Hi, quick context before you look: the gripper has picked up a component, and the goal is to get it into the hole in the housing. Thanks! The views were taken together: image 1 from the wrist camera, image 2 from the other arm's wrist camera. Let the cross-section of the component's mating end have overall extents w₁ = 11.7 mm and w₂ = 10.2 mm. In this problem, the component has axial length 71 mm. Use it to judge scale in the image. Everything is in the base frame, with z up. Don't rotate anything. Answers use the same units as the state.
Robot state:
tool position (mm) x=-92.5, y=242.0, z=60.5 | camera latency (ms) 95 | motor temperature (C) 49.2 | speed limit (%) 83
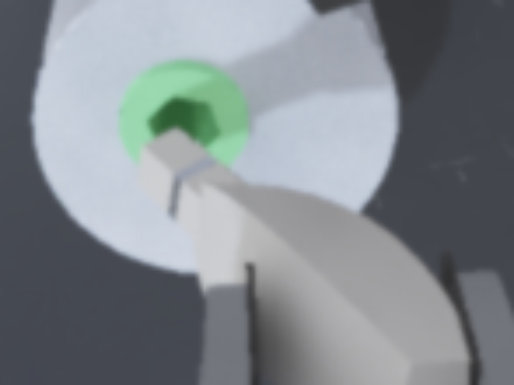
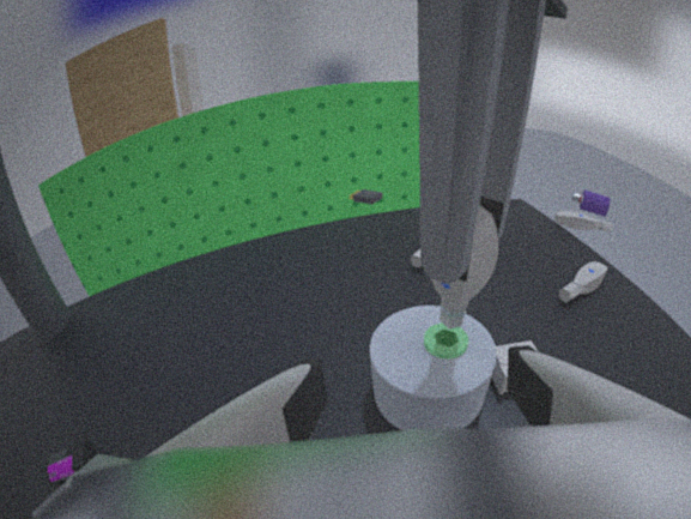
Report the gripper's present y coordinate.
242.0
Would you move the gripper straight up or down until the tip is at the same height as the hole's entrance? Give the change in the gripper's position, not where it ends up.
x=0.0, y=0.0, z=-10.8
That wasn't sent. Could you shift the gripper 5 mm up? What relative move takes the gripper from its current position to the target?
x=0.0, y=0.0, z=5.0
